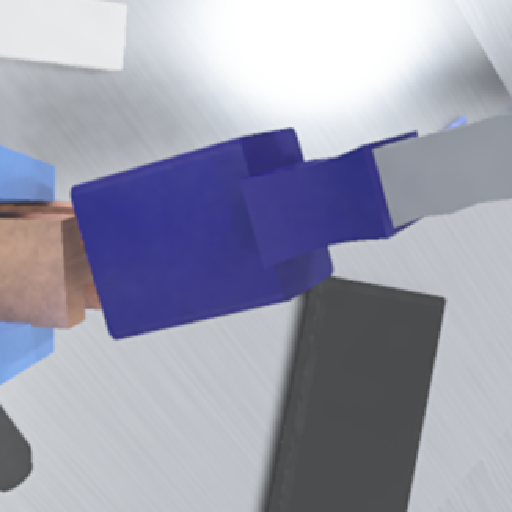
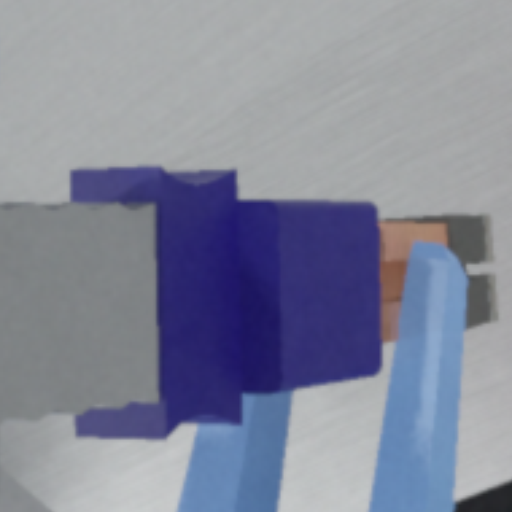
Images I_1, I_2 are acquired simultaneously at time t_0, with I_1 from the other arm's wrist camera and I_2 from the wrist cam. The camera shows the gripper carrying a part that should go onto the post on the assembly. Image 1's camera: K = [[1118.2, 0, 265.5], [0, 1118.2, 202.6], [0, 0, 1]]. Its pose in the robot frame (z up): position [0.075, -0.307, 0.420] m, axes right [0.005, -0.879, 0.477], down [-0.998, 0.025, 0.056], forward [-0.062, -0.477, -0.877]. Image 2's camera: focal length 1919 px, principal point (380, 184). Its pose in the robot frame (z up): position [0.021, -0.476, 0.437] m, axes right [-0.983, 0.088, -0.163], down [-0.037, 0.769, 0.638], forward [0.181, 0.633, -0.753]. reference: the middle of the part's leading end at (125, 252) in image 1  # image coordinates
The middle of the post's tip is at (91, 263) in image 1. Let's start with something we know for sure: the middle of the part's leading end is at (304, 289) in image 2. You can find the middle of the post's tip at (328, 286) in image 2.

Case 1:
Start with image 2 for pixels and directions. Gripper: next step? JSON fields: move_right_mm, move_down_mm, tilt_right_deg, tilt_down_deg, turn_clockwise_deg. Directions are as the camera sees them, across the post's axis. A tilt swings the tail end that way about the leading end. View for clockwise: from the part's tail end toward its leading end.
{"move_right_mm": 1.5, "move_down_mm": -0.2, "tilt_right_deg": 15, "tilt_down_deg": 0, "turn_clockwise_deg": -3}
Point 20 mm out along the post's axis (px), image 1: (259, 272)
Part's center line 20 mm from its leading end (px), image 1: (290, 209)
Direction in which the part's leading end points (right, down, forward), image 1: [-0.90, 0.24, 0.37]
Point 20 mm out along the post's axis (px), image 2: (281, 292)
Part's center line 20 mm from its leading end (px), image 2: (196, 297)
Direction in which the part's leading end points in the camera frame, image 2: [0.43, 0.02, 0.90]
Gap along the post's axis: 4.3 mm
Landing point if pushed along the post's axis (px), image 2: (313, 288)
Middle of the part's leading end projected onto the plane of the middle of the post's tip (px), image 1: (90, 250)
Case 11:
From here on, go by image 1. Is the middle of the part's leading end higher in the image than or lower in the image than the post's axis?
Higher
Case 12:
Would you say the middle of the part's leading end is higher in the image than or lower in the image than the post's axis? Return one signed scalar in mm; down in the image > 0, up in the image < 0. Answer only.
-1.4
